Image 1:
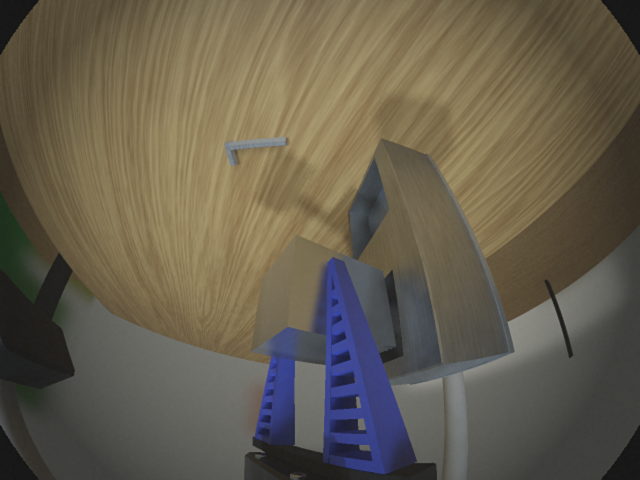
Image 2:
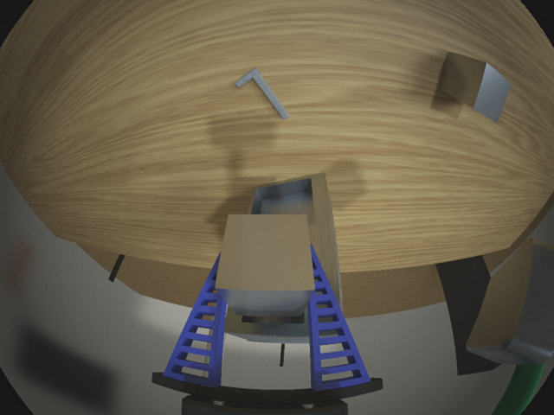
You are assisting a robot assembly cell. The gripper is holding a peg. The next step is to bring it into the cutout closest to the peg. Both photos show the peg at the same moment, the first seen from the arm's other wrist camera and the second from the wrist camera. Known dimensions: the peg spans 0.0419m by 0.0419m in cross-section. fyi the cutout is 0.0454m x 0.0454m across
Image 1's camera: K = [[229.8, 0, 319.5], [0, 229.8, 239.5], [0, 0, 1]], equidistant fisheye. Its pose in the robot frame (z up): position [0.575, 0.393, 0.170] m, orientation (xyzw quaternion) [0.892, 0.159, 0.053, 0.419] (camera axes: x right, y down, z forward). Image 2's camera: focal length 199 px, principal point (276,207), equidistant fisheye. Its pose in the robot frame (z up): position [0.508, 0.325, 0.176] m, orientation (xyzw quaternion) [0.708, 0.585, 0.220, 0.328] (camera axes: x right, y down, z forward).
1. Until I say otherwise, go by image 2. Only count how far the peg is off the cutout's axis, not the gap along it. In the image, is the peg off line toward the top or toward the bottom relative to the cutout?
Toward the top
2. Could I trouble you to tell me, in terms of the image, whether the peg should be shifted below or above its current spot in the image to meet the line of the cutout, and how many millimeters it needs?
Below, 1 mm
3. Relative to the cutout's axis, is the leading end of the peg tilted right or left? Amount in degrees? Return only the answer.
18° left
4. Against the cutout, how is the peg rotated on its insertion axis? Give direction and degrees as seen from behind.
Anticlockwise 4°
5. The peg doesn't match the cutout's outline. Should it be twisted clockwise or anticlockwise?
clockwise
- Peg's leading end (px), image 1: (361,321)
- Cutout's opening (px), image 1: (377,324)
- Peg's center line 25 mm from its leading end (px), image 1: (322,311)
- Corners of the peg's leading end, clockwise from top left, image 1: (337,303), (382,270), (396,346), (340,366)
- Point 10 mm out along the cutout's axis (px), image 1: (360,323)
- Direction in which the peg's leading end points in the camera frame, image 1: [0.85, 0.36, 0.38]
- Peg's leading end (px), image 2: (269,287)
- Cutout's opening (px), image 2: (273,293)
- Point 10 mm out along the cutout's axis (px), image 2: (268,288)
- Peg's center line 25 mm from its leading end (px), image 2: (267,272)
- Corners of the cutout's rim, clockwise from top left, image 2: (249,267), (304,263), (304,323), (241,322)
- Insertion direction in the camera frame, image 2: [0.31, 0.67, 0.67]
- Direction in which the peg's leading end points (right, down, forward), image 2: [0.00, 0.69, 0.72]
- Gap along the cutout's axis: 10 mm
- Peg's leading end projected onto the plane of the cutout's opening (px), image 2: (273,291)
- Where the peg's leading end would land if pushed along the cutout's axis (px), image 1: (377,322)
